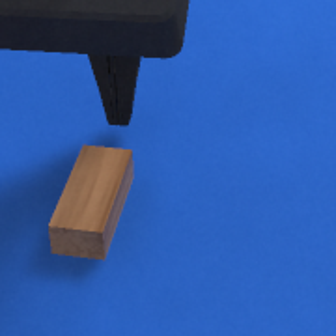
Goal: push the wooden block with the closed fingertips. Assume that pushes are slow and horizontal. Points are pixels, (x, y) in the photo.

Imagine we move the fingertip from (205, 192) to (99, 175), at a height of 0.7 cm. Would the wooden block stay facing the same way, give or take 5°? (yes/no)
no
